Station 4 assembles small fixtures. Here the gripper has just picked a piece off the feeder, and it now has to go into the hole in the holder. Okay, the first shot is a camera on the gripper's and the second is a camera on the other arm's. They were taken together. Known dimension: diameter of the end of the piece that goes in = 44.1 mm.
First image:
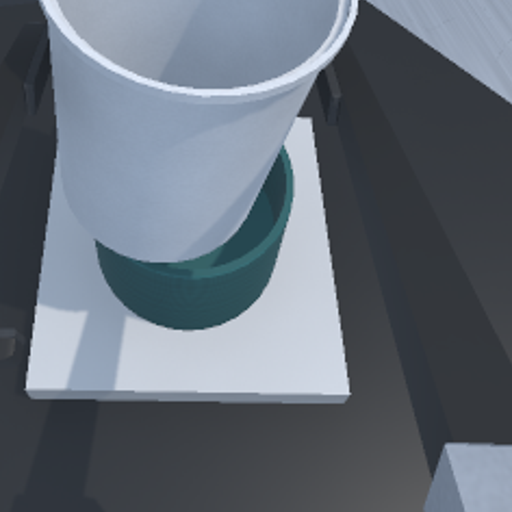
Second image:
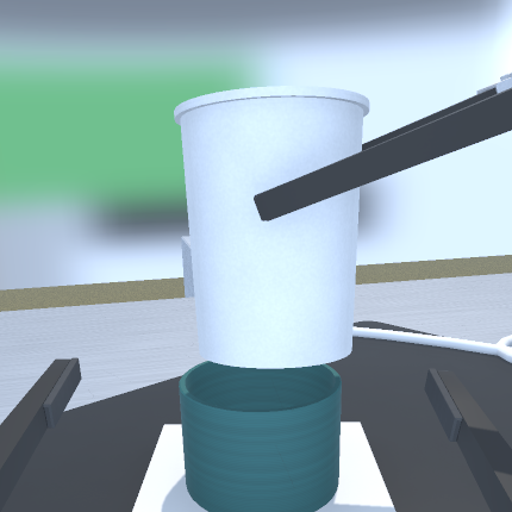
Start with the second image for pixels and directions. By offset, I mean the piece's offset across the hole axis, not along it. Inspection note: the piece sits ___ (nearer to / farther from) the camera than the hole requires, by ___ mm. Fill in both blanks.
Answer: Nearer to, 7.1 mm
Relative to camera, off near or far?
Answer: Near
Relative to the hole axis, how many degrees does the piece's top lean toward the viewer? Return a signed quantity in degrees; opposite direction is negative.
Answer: -5.7
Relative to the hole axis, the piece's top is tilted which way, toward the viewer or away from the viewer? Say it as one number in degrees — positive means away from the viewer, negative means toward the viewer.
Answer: 5.7
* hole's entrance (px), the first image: [189, 174]
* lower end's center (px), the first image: [159, 166]
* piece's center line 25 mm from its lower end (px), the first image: [171, 104]
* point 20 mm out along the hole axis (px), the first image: [192, 129]
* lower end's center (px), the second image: [274, 349]
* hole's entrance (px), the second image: [259, 378]
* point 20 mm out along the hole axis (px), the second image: [258, 316]
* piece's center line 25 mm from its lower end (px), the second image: [273, 262]
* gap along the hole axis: 11.9 mm
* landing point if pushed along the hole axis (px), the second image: [275, 386]
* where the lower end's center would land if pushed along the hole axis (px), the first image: [159, 191]
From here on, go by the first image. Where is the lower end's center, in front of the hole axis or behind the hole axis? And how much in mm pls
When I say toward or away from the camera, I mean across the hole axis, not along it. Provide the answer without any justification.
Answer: 4.8 mm in front
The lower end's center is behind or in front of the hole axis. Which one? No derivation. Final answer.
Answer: in front
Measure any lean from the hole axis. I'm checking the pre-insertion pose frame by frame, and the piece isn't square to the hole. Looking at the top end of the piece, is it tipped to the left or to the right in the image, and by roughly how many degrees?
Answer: To the right, about 5.7°
